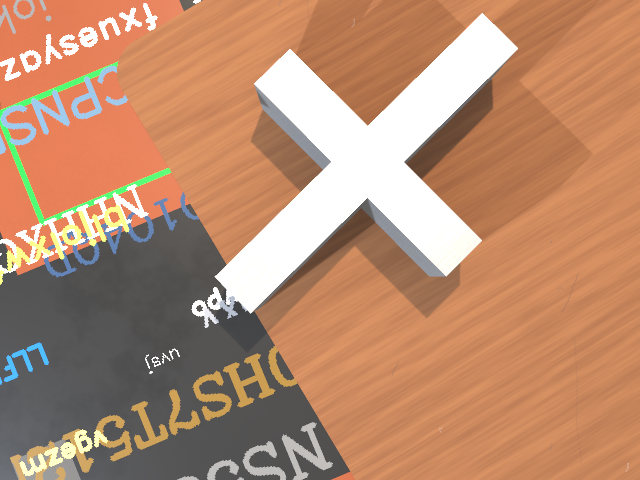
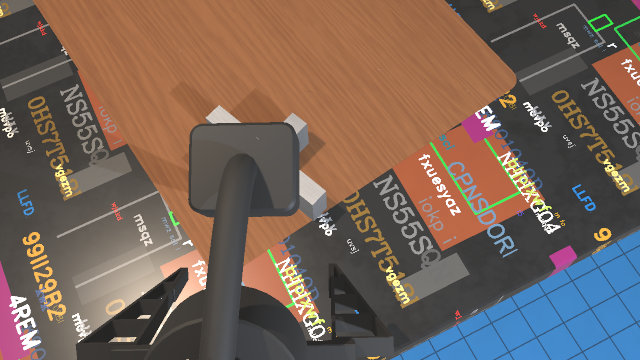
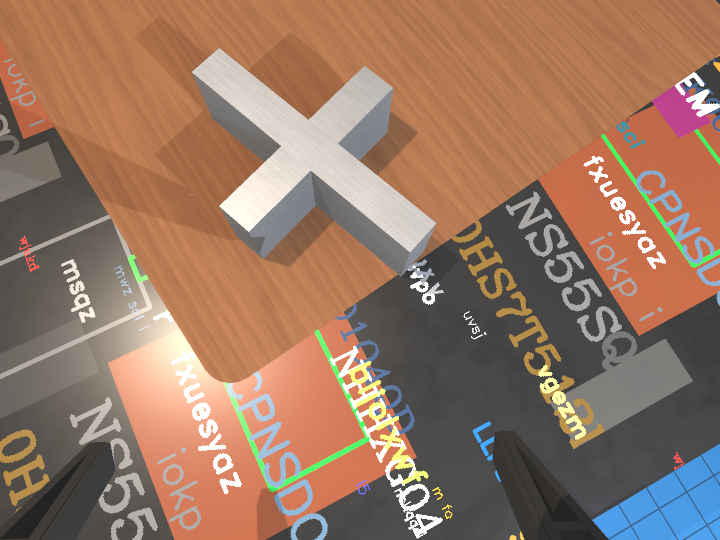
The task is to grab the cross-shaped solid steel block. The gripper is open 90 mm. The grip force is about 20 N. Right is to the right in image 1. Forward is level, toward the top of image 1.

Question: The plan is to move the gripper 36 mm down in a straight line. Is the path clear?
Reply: Yes
